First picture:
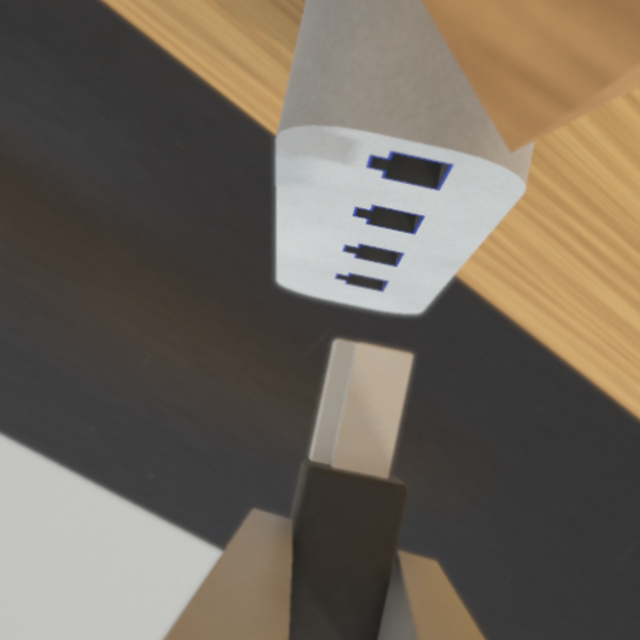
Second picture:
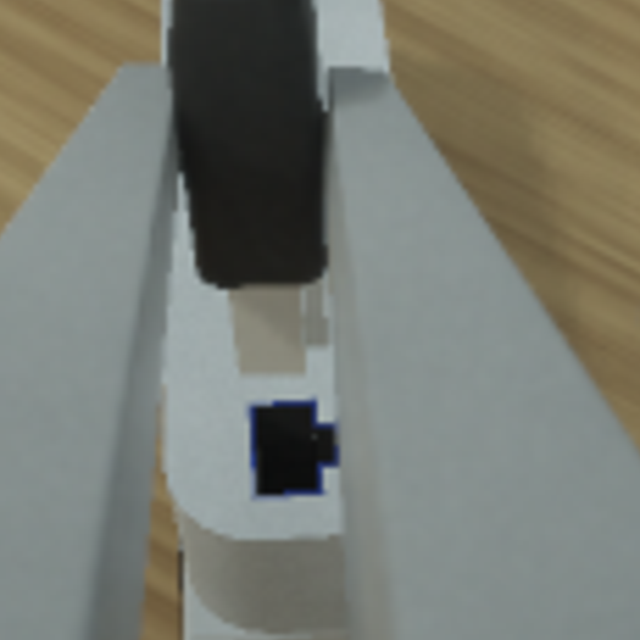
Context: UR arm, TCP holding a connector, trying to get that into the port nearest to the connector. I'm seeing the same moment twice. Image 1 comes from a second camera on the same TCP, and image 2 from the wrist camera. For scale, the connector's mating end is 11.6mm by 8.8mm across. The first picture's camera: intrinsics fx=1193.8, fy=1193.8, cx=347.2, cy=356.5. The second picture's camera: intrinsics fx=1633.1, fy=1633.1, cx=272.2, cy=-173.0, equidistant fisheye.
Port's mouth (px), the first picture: (416, 171)
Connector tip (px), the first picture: (380, 348)
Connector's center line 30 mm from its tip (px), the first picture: (328, 593)
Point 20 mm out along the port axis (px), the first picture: (383, 329)
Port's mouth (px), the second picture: (285, 448)
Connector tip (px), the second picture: (273, 333)
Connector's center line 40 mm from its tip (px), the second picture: (242, 21)
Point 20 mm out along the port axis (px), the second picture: (274, 346)
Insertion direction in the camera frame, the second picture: [0.06, 0.80, 0.59]
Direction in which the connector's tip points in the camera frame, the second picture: [0.06, 0.85, 0.52]
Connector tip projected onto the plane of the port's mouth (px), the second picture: (285, 448)
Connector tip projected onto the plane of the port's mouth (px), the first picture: (416, 171)

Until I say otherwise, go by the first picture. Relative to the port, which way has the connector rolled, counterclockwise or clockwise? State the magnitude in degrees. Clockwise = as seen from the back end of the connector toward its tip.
Clockwise, 3 degrees

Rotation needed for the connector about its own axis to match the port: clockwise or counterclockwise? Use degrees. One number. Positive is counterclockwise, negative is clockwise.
3

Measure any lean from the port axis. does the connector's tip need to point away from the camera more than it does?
yes

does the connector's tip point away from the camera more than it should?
no
